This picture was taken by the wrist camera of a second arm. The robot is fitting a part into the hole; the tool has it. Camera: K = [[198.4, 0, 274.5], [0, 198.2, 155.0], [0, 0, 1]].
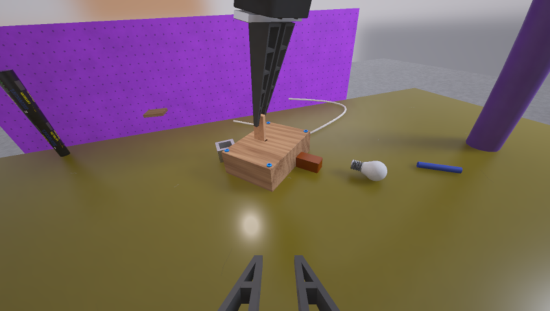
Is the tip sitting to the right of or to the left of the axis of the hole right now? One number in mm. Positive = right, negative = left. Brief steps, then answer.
Tip at (260, 139), hole at (262, 139)
Gap along the axis ≈ 2.1 mm
Pushed straight in, it lands at (260, 140)
Its miss has a component of 1.8 px left
Scale that way ≈ 0.68 px/mm
Offset = 1.8 / 0.68 = 2.6 mm
Final answer: -2.6
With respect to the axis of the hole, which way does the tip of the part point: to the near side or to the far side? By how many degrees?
Far side, 1°
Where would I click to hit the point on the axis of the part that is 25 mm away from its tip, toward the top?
(259, 123)
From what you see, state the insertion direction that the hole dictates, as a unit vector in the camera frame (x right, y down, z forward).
[0.05, 0.83, 0.55]
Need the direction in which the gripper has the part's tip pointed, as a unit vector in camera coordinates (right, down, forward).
[0.00, 0.82, 0.57]
